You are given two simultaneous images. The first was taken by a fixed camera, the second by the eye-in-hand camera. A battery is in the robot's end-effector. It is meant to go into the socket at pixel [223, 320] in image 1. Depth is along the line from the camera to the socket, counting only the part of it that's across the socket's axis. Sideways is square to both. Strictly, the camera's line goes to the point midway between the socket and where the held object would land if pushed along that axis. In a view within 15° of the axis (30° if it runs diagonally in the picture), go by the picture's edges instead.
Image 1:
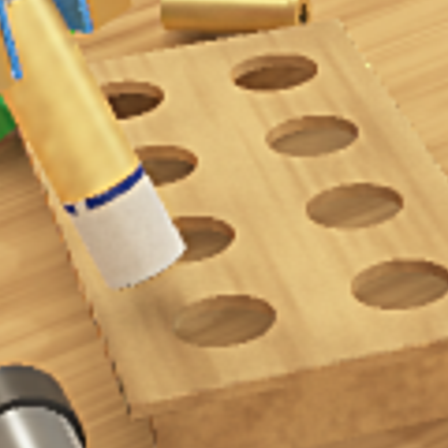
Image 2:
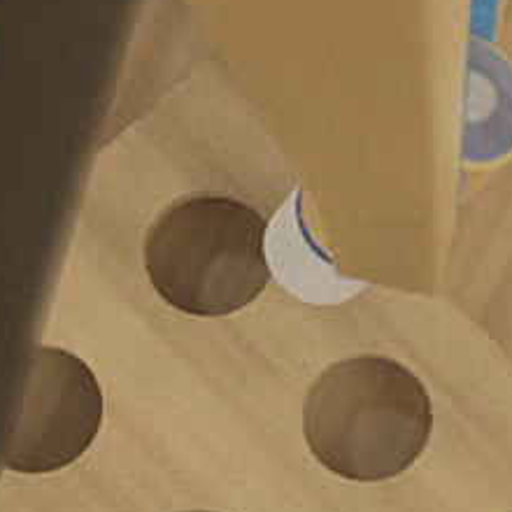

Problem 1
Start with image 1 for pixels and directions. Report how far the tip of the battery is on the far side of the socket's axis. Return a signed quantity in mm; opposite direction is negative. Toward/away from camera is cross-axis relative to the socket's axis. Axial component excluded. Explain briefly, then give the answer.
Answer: Image 1: tip at [146, 267], socket at [223, 320]
Image 2: tip at [317, 252], socket at [209, 253]
Let g be the gap along the axis, d the offset away from image 1's camera, and s the offset to the right in image 1
s ≈ -11.2 mm
In image 1 it looks 10.2 mm out along the axis: 0.87 g + 0.49 d + 0.01 s = 10.2
In image 2 it looks -6.4 mm out along the axis: 0.31 g - 0.95 d - 0.08 s = -6.4
Solving: g = 6.4 mm, d = 9.8 mm
=> 9.8
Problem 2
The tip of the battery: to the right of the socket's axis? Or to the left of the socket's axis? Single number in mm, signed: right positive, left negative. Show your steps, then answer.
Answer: Tip at [146, 267], socket at [223, 320]
Gap along the axis ≈ 6.3 mm
Pushed straight in, it lands at [151, 300]
Its miss has a component of 69.0 px left
Scale that way ≈ 6.13 px/mm
Offset = 69.0 / 6.13 = 11.3 mm
=> -11.3
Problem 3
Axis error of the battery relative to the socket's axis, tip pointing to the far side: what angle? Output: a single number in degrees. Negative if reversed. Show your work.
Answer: If it were straight, the battery would be seen about 62° from end-on
It's seen about 74° from end-on
Its top leans 74 - 62 = 12° to the far side, so its tip points to the near side
=> -12
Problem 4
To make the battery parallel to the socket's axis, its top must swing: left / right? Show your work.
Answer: Tip at [146, 267]
30 mm back along its center line: [60, 109]
If it were straight, that would be at [123, 102]
The difference has a component of 63.7 px left
At about 6.33 px/mm, that's 63.7 / 6.33 = 10.1 mm
Its top leans asin(10.1 / 30) = 20° that way, so its tip points right
=> Right
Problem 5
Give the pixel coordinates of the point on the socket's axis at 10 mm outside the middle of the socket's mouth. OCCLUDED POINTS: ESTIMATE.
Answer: [216, 266]
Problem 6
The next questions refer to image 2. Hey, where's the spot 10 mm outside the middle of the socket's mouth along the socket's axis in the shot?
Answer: [196, 230]
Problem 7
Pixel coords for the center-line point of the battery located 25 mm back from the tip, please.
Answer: [383, 185]
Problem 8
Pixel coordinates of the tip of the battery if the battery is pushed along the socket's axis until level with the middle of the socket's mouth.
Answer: [322, 265]
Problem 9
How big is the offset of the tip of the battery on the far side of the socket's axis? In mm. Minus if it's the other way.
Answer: -7.6
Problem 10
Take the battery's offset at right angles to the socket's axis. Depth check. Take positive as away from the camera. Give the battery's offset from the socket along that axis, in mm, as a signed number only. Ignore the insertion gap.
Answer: -7.6
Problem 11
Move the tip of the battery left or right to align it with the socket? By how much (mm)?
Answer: 12.8 mm left
